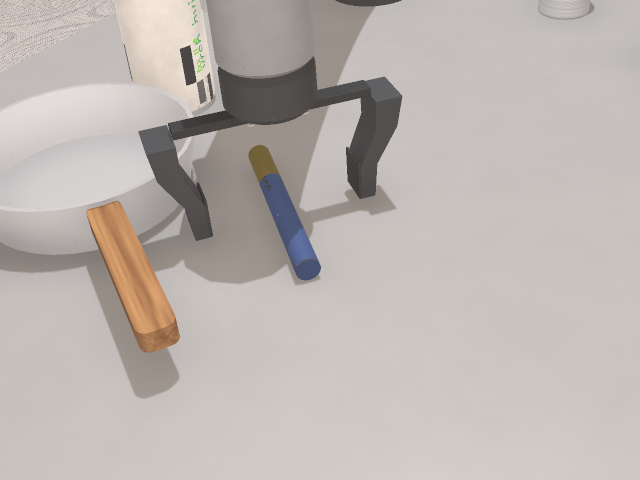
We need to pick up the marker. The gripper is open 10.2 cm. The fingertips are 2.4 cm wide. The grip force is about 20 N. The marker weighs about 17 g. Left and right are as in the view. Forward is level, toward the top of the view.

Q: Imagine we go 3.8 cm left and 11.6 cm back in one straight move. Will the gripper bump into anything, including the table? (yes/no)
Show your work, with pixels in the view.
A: Path of the gripper's tip: [282, 208] to [208, 331]
Height above the table: 0.7 cm to 0.7 cm
After 4.8 cm, a finger hits the pan at [143, 250].
Answer: yes
